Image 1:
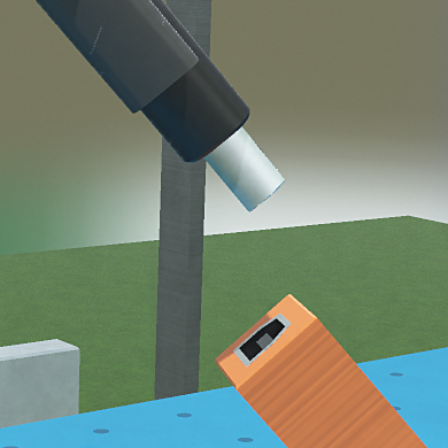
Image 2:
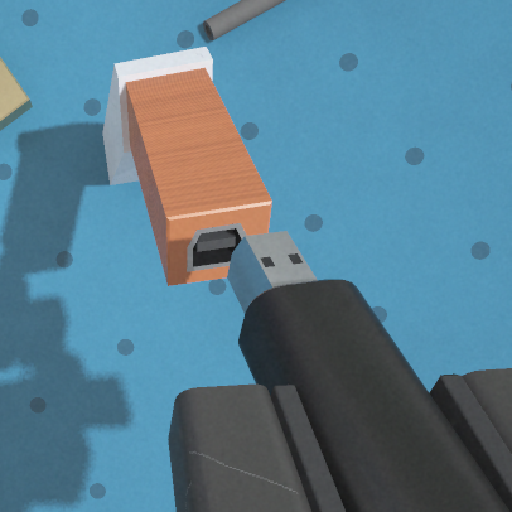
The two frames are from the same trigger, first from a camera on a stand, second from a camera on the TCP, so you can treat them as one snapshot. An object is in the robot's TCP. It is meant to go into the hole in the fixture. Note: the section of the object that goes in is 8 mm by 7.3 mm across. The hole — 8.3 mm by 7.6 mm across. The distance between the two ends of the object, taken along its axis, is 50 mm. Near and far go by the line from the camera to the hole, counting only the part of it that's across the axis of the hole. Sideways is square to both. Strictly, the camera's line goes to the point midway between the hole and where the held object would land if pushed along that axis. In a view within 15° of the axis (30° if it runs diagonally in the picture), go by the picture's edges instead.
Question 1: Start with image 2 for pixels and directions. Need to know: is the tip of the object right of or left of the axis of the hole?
Right
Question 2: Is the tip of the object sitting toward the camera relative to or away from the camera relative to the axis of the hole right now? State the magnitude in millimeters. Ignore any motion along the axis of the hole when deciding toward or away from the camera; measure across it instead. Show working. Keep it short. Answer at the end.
Image 2: leading end at [259, 252], hole at [217, 247]
Image 1: leading end at [263, 191], hole at [262, 338]
Let g be the gap along the axis, d the offset away from image 2's camera, and s the offset to the right in image 2
s ≈ 5.3 mm
In image 2 it looks 2.6 mm out along the axis: 0.7 g + 0.71 d - 0.02 s = 2.6
In image 1 it looks 17.0 mm out along the axis: 0.95 g - 0.1 d - 0.31 s = 17.0
Solving: g = 18.1 mm, d = -14.1 mm
So: Toward, 14.1 mm
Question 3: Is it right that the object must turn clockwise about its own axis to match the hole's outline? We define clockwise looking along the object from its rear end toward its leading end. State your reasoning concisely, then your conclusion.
Across its leading end, its midline runs from [230, 256] to [288, 249]
Matched to the hole, that would run from [230, 258] to [289, 247]
So it's rolled about 6° clockwise
So: No
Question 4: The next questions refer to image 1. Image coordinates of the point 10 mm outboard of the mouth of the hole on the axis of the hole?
[222, 292]
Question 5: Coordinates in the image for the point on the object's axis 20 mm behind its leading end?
[183, 93]
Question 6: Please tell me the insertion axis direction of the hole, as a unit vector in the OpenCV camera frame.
[0.60, 0.74, 0.29]
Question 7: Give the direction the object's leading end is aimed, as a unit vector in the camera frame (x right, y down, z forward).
[0.58, 0.73, 0.36]
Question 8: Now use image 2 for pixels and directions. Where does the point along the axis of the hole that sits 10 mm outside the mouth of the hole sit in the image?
[232, 288]
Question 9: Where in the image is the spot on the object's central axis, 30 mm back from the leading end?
[364, 441]
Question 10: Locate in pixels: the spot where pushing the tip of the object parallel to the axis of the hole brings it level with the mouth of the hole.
[226, 176]
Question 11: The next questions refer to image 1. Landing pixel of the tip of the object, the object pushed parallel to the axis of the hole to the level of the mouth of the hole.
[335, 276]
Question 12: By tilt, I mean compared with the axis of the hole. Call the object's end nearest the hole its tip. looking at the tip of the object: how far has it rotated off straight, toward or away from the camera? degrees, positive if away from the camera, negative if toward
+4°
